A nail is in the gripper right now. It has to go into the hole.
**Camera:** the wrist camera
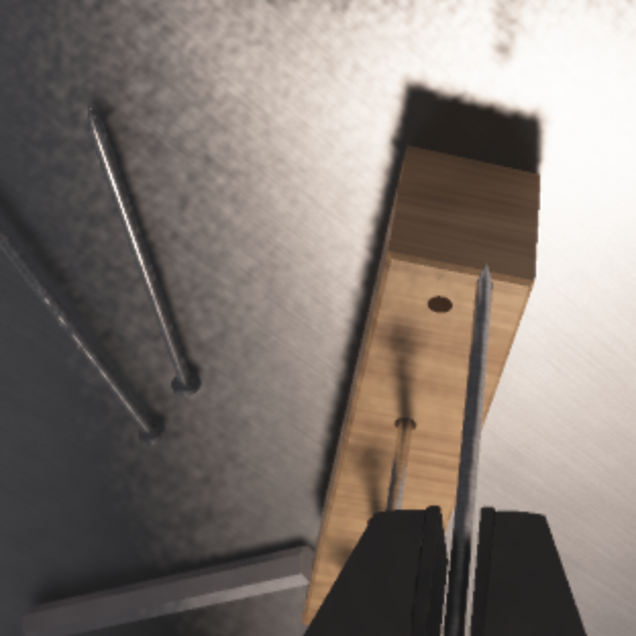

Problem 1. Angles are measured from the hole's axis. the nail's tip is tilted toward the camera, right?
yes
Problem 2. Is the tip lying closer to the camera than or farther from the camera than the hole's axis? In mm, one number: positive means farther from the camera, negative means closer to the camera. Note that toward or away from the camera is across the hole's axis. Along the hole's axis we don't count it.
-11
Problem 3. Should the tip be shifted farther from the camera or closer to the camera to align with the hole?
Farther
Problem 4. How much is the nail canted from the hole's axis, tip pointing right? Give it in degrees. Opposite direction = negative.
-1
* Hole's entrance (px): [440, 304]
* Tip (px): [486, 265]
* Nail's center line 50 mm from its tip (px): [455, 615]
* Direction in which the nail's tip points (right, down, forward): [0.01, -0.75, 0.67]
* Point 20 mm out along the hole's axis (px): [425, 419]
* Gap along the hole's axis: 2 mm
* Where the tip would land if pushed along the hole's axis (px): [487, 254]
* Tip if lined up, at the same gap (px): [438, 315]
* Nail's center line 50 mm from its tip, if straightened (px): [452, 604]
